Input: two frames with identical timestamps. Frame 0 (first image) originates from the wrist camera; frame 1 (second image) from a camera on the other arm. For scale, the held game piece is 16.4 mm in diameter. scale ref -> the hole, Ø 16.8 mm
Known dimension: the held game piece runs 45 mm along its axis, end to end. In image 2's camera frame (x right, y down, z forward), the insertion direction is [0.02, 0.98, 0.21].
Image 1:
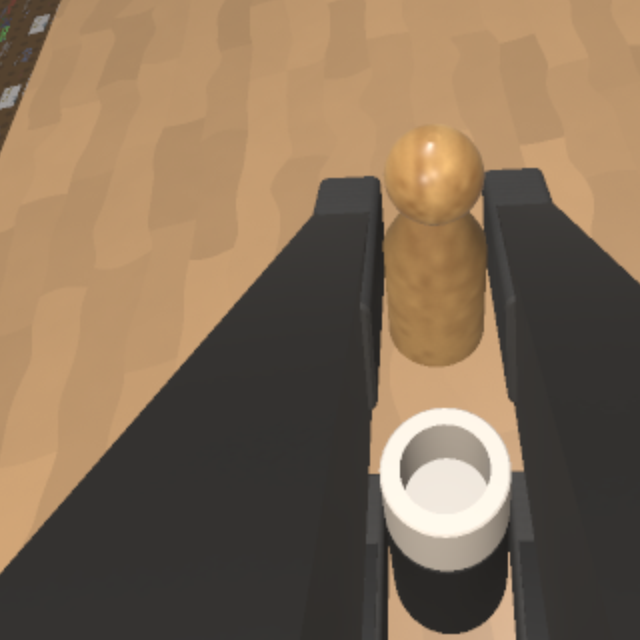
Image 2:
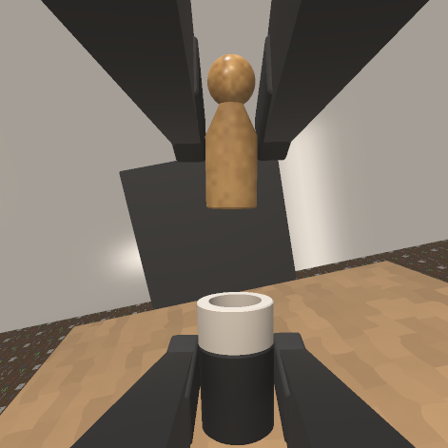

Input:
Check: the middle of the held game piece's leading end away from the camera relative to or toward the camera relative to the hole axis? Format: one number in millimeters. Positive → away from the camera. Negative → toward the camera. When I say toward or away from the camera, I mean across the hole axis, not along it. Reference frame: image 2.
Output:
10
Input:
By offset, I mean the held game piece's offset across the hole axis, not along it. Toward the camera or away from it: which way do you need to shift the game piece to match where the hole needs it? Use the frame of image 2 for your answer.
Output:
Toward
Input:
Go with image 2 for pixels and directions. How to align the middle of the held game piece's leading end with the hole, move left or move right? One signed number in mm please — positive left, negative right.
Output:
0
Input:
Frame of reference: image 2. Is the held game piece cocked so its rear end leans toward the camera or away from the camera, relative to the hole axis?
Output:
toward
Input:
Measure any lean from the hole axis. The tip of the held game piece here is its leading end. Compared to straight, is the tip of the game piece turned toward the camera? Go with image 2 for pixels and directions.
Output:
No
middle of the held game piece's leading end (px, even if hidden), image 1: (436, 325)
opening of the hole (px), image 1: (445, 467)
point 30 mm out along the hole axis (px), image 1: (440, 373)
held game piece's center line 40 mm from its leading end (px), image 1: (433, 162)
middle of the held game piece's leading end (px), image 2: (231, 207)
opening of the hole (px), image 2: (235, 300)
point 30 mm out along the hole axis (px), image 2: (232, 203)
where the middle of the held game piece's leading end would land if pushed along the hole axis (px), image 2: (233, 293)
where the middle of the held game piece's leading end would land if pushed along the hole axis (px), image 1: (441, 416)
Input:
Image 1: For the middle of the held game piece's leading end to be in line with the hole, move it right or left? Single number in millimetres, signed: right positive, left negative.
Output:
0
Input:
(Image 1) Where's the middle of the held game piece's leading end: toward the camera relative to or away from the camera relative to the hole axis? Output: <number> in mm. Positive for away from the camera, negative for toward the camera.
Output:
10
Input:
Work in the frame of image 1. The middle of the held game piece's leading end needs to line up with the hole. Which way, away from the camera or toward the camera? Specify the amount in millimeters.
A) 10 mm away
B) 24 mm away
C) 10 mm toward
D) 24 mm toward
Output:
C
